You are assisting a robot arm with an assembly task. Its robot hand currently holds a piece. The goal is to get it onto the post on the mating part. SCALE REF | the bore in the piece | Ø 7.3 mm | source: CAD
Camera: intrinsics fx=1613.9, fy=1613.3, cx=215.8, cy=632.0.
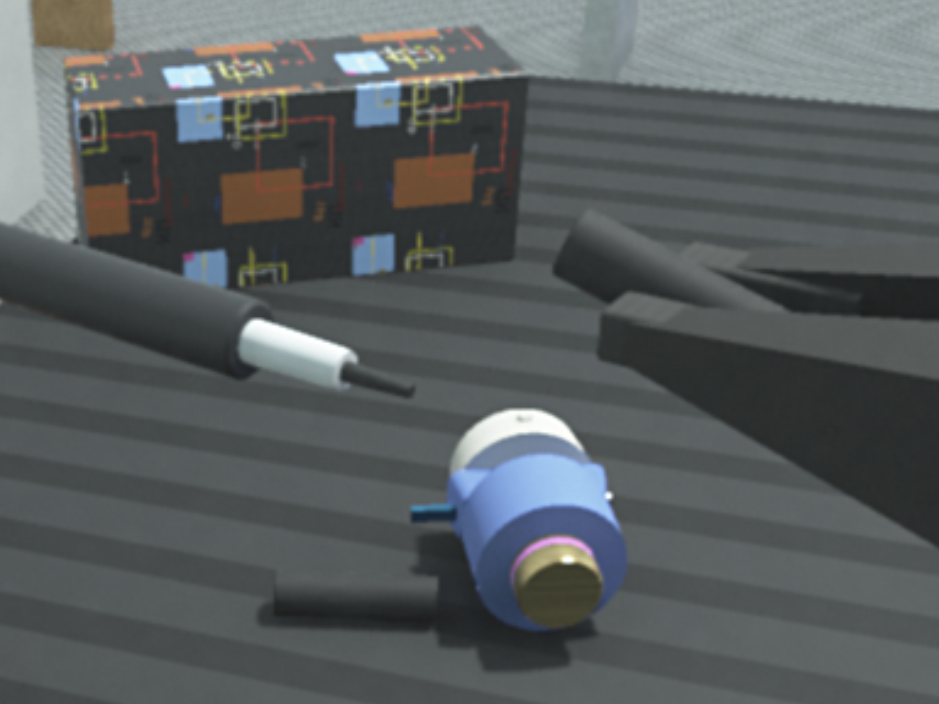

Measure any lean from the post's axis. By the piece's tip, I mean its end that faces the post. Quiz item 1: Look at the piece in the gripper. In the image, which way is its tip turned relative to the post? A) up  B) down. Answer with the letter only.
A

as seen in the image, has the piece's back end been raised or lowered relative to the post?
it's been lowered.

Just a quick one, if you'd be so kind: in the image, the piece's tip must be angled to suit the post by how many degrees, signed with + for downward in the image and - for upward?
+12°

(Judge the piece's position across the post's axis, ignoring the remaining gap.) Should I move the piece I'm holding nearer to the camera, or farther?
I should move it nearer.

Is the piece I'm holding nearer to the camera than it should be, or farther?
It's farther than it should be.

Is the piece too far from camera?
Yes

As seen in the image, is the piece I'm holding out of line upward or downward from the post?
upward

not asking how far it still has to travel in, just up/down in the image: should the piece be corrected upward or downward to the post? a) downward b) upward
a

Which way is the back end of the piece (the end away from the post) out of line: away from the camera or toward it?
Away from the camera
